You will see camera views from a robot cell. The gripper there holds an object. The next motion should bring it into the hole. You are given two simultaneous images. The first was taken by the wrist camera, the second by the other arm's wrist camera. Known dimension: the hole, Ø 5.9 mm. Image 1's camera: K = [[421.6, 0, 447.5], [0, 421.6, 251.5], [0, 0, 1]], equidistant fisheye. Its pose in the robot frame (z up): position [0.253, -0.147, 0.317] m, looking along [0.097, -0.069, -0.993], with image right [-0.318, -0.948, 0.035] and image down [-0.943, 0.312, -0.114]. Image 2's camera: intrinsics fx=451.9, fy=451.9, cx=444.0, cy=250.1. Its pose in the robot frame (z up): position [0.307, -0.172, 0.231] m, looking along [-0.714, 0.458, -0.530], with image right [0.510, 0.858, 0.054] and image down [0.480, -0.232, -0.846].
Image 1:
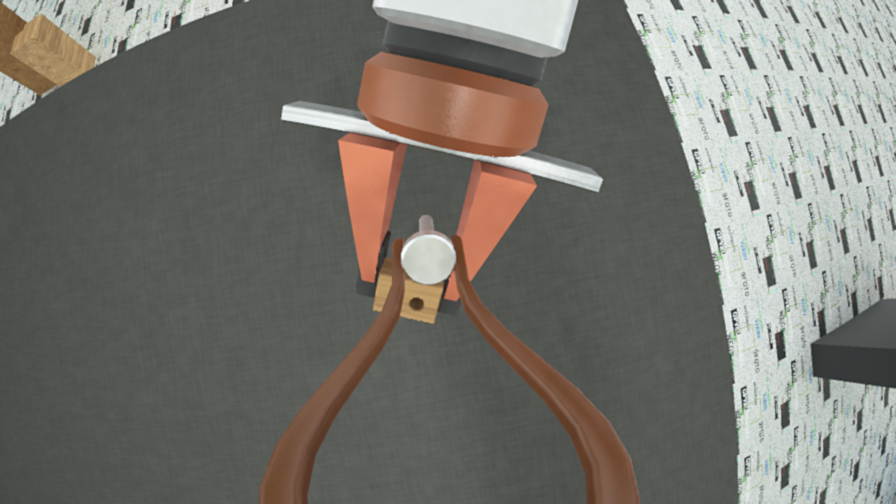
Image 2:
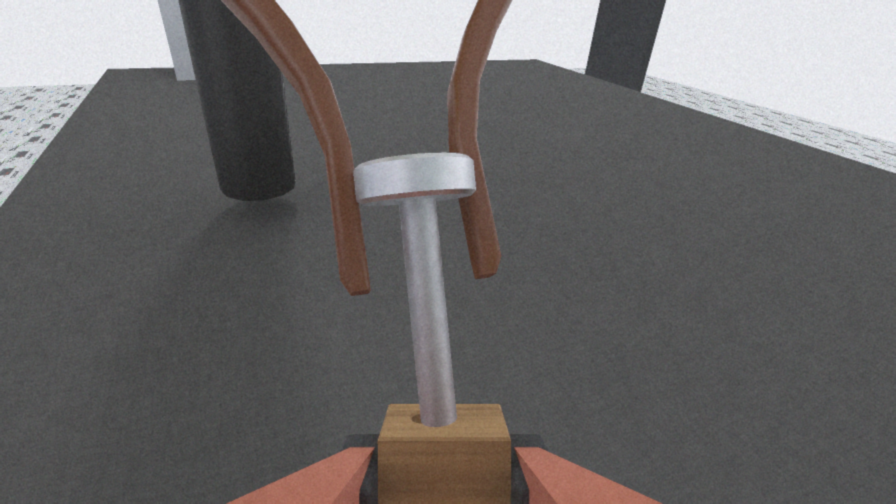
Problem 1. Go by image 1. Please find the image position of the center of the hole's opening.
(416, 304)
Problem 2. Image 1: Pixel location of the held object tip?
(426, 221)
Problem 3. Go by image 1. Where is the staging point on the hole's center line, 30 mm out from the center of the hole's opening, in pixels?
(408, 348)
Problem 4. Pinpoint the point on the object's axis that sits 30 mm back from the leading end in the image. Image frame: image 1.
(428, 260)
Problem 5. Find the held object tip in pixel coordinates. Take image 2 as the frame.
(439, 418)
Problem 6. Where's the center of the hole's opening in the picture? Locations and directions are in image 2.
(425, 416)
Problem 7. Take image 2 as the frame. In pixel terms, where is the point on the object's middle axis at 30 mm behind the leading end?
(413, 169)
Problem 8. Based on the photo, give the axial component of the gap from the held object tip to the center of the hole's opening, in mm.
17.3 mm
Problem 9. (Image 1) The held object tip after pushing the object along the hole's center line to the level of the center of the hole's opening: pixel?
(429, 206)
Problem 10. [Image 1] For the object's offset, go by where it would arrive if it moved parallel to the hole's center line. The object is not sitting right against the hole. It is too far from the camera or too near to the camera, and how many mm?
Too near to the camera, by 40.5 mm.
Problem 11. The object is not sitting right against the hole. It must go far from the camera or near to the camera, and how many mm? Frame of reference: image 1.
Far from the camera, by 40.5 mm.
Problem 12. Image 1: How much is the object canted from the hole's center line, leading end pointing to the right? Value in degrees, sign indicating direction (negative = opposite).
-6
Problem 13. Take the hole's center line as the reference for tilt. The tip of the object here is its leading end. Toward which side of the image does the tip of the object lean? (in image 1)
Left
